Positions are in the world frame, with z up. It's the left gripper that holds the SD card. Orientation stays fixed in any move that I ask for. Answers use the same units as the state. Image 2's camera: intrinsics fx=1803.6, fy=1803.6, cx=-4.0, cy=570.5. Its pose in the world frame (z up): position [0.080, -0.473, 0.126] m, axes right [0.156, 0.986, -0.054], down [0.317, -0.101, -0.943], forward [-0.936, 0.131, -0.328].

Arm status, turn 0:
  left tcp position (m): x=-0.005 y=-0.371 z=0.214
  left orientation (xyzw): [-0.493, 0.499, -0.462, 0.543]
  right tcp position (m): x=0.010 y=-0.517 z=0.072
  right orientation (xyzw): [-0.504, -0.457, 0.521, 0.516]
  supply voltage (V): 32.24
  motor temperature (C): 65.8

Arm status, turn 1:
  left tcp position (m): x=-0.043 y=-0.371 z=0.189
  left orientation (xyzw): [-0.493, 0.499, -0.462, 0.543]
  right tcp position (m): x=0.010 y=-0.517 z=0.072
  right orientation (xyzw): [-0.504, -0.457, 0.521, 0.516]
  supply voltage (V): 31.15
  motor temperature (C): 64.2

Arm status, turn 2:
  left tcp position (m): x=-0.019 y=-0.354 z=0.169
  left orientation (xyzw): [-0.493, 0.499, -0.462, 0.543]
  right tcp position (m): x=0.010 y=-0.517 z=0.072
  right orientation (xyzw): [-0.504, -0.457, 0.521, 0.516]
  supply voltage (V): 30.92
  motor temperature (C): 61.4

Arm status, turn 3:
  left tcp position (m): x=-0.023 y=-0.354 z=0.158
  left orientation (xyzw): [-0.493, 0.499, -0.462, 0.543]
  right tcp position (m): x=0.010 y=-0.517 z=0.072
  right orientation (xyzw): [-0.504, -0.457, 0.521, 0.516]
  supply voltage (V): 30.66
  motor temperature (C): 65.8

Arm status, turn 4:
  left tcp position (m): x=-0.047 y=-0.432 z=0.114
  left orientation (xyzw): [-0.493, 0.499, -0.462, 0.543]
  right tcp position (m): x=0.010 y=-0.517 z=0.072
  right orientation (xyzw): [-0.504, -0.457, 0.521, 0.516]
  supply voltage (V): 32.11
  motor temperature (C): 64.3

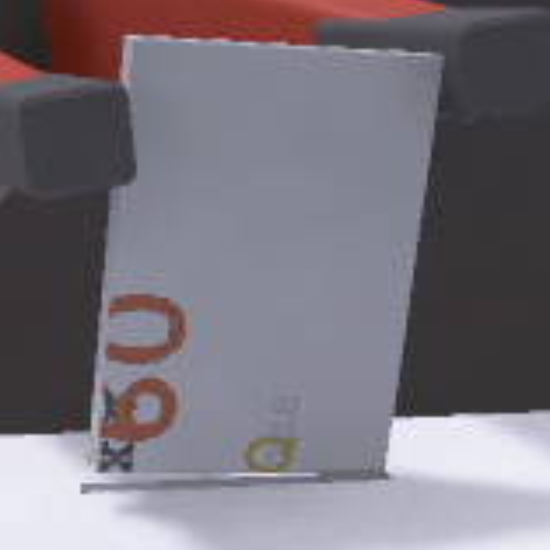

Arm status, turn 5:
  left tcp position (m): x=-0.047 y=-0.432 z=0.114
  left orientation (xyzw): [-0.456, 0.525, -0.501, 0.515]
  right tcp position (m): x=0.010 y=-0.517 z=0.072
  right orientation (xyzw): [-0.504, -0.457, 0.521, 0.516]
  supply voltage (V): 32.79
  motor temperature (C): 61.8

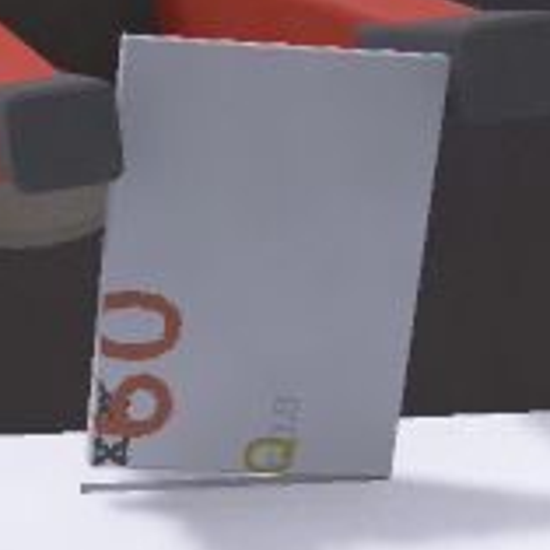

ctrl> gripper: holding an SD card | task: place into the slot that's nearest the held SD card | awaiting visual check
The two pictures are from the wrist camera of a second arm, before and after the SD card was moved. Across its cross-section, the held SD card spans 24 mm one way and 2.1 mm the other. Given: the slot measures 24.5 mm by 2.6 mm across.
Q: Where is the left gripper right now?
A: x=-0.047 y=-0.432 z=0.114
